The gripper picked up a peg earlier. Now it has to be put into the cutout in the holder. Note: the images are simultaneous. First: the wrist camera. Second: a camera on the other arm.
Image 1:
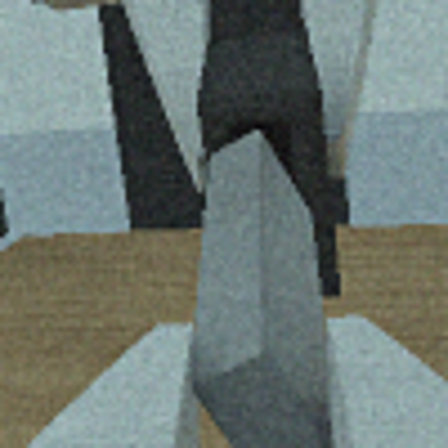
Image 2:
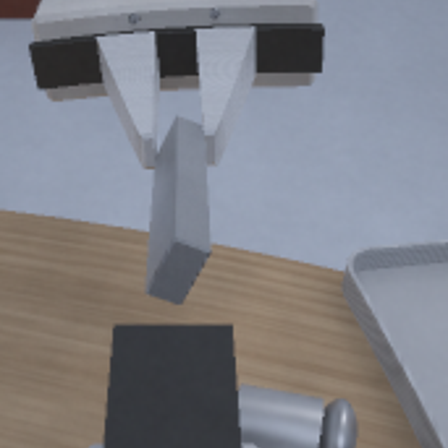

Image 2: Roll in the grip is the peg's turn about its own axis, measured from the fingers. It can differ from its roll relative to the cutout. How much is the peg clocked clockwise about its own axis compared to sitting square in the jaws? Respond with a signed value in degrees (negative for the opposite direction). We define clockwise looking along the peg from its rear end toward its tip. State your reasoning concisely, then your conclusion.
Across its tip, its midline runs from (160, 268) to (193, 279)
Square in the fingers, that would run from (159, 274) to (195, 273)
So it's rolled about 28° counterclockwise
Answer: -28
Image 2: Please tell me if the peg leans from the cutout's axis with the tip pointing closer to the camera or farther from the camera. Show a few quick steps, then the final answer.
Tip at (177, 273)
50 mm back along its center line: (178, 184)
If it were straight, that would be at (177, 177)
The difference has a component of 7.1 px farther from the camera
At about 2.68 px/mm, that's 7.1 / 2.68 = 2.6 mm
Its rear end leans asin(2.6 / 50) = 3° that way, so its tip points closer to the camera
Answer: Closer
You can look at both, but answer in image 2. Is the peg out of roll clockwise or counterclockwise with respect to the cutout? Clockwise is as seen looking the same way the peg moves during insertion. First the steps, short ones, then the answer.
Across its tip, its midline runs from (160, 268) to (193, 279)
Matched to the cutout, that would run from (159, 273) to (195, 274)
So it's rolled about 24° counterclockwise
Answer: Counterclockwise
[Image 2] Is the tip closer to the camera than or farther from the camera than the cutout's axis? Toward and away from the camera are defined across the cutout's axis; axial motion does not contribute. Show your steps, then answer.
Image 2: tip at (177, 273), cutout at (178, 370)
Image 1: tip at (261, 186), cutout at (262, 175)
Let g be the gap along the axis, d the offset away from image 2's camera, and s the offset to the right in image 2
s ≈ -0.3 mm
In image 2 it looks 25.1 mm out along the axis: 0.72 g - 0.69 d = 25.1
In image 1 it looks 1.9 mm out along the axis: 0.29 g + 0.95 d + 0.08 s = 1.9
Solving: g = 28.5 mm, d = -6.7 mm
Answer: Closer
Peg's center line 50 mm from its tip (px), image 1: (264, 308)
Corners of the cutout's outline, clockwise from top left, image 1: (222, 127), (288, 119), (300, 223), (236, 230)
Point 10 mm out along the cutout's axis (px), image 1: (262, 190)
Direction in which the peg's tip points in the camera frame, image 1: [0.00, -0.49, 0.87]
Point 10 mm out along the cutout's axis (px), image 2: (178, 341)
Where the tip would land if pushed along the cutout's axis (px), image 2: (177, 350)
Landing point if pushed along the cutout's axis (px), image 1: (259, 144)
